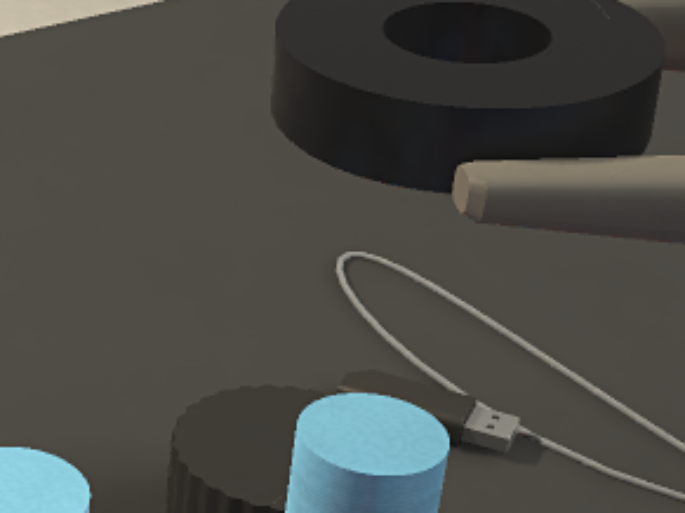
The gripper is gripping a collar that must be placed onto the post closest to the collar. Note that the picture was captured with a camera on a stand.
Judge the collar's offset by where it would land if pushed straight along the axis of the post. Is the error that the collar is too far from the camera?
Yes
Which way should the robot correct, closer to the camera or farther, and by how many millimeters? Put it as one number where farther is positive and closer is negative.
-12.4 mm
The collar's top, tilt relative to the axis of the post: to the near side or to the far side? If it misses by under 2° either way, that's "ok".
ok
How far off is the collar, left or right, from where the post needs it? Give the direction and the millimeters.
3.7 mm right
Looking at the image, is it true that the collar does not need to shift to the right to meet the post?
Yes
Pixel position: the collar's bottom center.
(457, 114)
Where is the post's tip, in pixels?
(372, 433)
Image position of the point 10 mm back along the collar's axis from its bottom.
(466, 32)
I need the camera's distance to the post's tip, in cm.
23.6 cm
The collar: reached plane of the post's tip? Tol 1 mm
no
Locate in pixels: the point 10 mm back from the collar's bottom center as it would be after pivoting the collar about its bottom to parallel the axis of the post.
(470, 32)
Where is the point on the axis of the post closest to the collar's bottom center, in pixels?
(416, 154)
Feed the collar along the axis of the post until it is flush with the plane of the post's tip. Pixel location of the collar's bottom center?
(412, 385)
